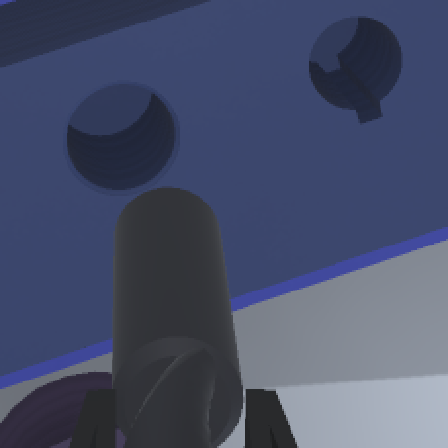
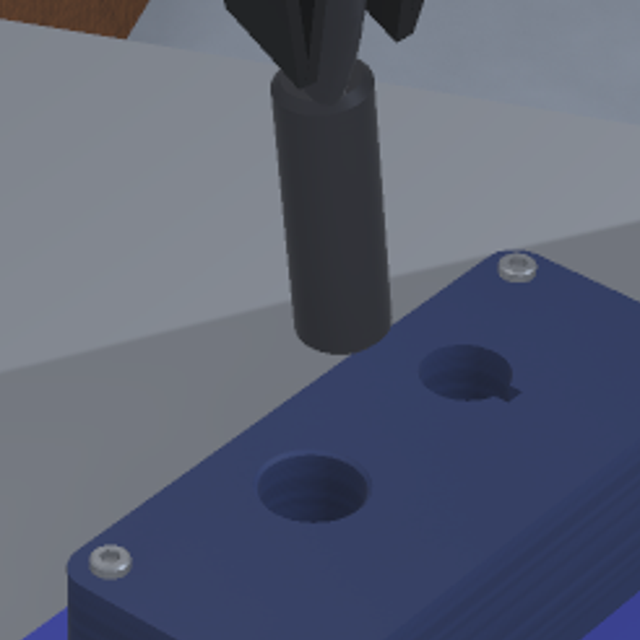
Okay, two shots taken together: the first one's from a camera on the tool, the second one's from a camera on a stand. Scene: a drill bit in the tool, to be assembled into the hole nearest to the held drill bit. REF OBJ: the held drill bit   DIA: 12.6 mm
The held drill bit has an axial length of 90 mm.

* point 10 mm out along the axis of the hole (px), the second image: [314, 425]
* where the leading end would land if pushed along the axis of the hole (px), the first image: [137, 156]
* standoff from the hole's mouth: 26.3 mm
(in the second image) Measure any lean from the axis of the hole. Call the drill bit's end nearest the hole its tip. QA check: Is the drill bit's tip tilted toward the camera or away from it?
The tip is tilted 5° away from the camera.
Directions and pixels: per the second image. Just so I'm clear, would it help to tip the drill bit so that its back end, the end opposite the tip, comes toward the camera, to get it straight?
No
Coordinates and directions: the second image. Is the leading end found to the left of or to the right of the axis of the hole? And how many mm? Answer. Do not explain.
right, 3.2 mm
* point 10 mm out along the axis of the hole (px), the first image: [131, 165]
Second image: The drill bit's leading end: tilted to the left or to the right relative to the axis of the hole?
right
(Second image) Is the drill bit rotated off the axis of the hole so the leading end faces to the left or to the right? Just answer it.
right
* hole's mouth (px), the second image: [312, 485]
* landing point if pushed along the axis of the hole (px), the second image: [336, 489]
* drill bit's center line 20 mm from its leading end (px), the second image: [333, 207]
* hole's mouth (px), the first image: [121, 138]
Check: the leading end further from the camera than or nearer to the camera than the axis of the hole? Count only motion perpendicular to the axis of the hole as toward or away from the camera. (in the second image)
nearer
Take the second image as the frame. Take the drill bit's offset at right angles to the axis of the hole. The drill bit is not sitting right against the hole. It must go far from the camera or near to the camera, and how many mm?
Far from the camera, by 0.8 mm.
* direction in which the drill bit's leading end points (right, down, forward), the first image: [0.00, -0.15, 0.99]
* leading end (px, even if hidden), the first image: [167, 233]
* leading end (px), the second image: [343, 329]
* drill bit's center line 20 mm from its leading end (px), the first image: [171, 309]
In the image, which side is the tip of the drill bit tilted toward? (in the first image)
Right
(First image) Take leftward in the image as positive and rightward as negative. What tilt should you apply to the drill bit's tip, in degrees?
7°
